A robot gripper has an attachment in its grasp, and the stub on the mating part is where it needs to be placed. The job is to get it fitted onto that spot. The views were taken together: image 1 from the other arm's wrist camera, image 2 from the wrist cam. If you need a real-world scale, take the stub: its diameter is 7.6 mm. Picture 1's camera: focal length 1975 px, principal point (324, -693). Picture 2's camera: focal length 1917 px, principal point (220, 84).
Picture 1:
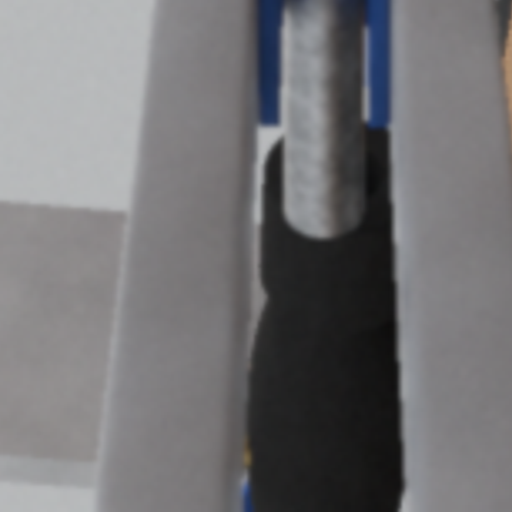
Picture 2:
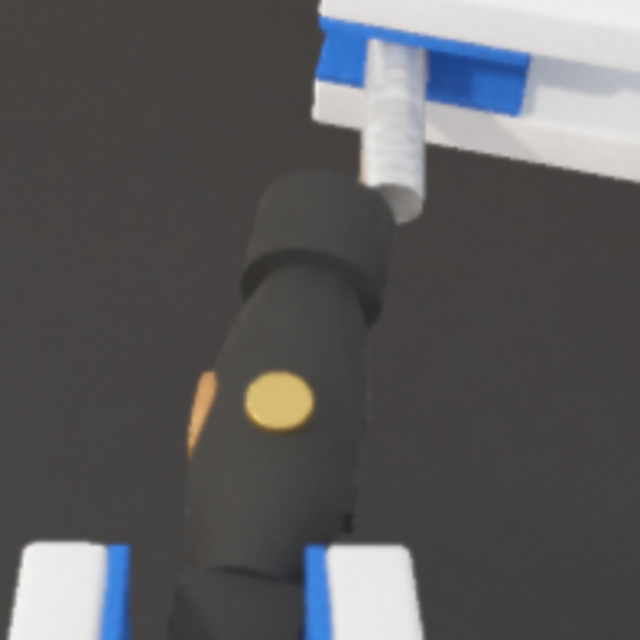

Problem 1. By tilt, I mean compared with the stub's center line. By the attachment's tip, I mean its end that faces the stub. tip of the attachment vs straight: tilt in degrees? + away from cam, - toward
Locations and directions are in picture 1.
-6°
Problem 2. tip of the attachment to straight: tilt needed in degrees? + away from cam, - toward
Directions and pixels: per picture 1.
+6°
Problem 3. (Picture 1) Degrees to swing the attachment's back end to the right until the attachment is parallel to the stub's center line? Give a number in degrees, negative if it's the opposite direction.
+3
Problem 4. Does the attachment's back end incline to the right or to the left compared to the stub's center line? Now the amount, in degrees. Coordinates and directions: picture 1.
left, 3°
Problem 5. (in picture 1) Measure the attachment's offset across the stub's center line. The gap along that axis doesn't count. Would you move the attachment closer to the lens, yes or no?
Yes
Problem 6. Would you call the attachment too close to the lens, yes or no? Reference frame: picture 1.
No
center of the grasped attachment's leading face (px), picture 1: (344, 172)
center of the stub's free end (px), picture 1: (324, 210)
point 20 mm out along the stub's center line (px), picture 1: (324, 390)
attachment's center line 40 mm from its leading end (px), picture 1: (326, 477)
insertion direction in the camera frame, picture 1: [0.00, -0.98, -0.21]
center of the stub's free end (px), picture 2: (390, 203)
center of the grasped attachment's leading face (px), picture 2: (327, 216)
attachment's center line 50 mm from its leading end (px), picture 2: (247, 589)
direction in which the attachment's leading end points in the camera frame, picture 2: [0.20, -0.69, 0.69]
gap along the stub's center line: 1 mm
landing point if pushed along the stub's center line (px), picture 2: (328, 209)
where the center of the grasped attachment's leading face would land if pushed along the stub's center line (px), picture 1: (344, 162)
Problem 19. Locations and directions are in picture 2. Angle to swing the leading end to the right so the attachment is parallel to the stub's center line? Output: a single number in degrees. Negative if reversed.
-6
